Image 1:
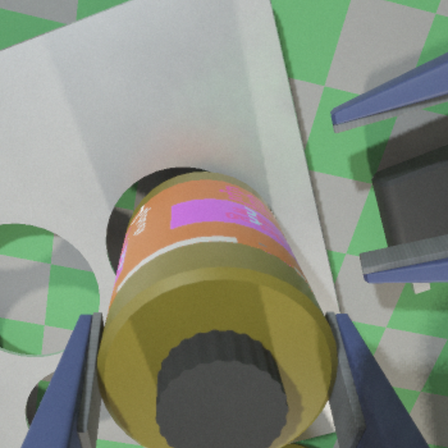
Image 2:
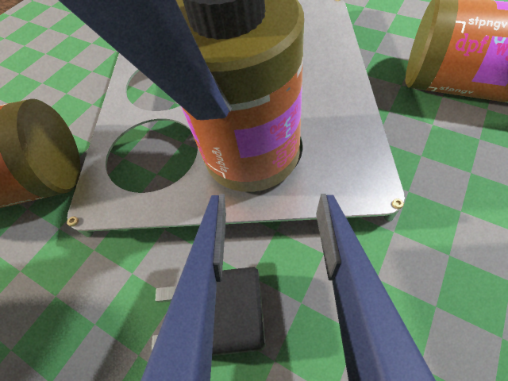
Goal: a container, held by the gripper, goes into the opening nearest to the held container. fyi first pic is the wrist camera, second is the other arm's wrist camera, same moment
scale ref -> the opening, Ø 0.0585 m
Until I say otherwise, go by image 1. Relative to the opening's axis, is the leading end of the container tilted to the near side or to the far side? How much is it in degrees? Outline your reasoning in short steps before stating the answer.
Leading end at [202, 246]
50 mm back along its center line: [209, 311]
If it were straight, that would be at [208, 308]
The difference has a component of 3.5 px to the far side
At about 3.05 px/mm, that's 3.5 / 3.05 = 1.1 mm
Its back end leans asin(1.1 / 50) = 1° that way, so its leading end points to the near side
=> Near side, 1 degree

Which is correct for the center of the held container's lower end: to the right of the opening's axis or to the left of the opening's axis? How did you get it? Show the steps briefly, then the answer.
Leading end at [202, 246], opening at [183, 244]
Gap along the axis ≈ 2.5 mm
Pushed straight in, it lands at [202, 244]
Its miss has a component of 18.8 px right
Scale that way ≈ 2.64 px/mm
Offset = 18.8 / 2.64 = 7.1 mm
=> Right

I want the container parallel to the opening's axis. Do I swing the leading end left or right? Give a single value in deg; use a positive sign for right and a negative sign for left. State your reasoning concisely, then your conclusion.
Leading end at [202, 246]
50 mm back along its center line: [209, 311]
If it were straight, that would be at [208, 308]
The difference has a component of 1.7 px right
At about 3.44 px/mm, that's 1.7 / 3.44 = 0.5 mm
Its back end leans asin(0.5 / 50) = 1° that way, so its leading end points left
=> 1
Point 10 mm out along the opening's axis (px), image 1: [183, 254]
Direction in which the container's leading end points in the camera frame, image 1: [-0.03, -0.48, 0.88]
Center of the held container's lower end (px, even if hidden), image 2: [251, 152]
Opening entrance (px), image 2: [255, 146]
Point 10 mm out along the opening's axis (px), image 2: [254, 135]
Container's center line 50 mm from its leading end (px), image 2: [240, 87]
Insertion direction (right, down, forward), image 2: [0.06, 0.51, 0.86]
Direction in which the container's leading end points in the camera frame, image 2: [0.09, 0.51, 0.86]
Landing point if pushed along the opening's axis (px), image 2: [252, 155]

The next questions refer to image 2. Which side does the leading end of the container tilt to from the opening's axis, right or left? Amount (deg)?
Right, 1 degree
